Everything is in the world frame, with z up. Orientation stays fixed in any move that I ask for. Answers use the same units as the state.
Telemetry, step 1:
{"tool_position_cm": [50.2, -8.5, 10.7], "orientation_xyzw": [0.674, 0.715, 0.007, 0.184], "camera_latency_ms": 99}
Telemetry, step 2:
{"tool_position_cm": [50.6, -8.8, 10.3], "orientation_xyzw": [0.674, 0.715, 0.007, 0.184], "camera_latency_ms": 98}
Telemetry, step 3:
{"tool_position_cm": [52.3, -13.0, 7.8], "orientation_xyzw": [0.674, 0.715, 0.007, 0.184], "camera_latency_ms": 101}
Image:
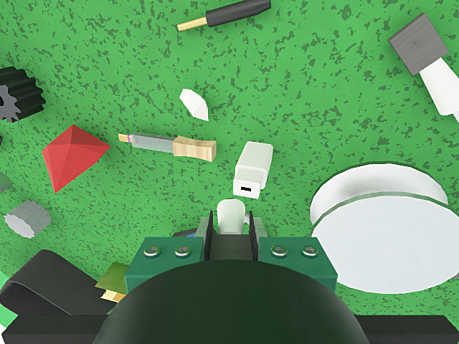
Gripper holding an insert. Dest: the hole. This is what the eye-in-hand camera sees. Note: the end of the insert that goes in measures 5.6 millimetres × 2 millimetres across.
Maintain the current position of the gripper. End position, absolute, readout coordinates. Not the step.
[52.3, -13.0, 7.8]
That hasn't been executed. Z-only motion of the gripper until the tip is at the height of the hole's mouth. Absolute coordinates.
[52.3, -13.0, 6.9]
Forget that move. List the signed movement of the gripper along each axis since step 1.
[2.1, -4.5, -2.9]
